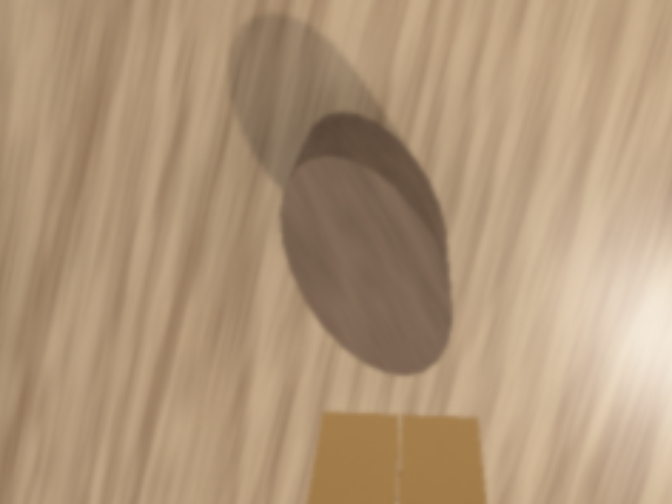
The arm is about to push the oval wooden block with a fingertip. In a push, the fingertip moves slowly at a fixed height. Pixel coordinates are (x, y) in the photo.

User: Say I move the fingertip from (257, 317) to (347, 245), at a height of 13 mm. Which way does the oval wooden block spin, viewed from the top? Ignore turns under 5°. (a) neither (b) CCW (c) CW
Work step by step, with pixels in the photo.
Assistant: In the photo, it goes mostly right.
The center of mass is at (371, 235). Projected to the push's height, it's at (372, 223).
The push's line passes through the center of mass.
Pushing right, through the center of mass, slides it with almost no turn.
Answer: a
